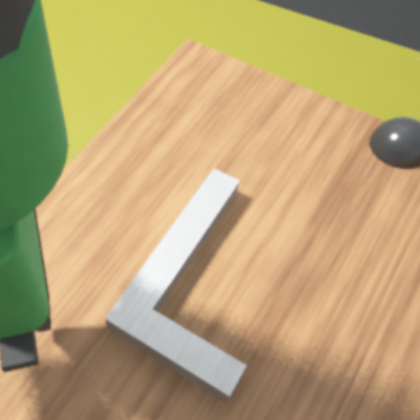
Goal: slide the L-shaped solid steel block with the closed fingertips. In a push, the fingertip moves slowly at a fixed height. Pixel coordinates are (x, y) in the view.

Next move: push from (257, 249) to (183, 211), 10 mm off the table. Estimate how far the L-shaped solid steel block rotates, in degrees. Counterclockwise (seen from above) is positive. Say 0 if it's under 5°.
19

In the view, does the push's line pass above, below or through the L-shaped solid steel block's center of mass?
Above it

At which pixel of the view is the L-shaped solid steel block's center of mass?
(180, 281)

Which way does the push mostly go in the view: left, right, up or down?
left
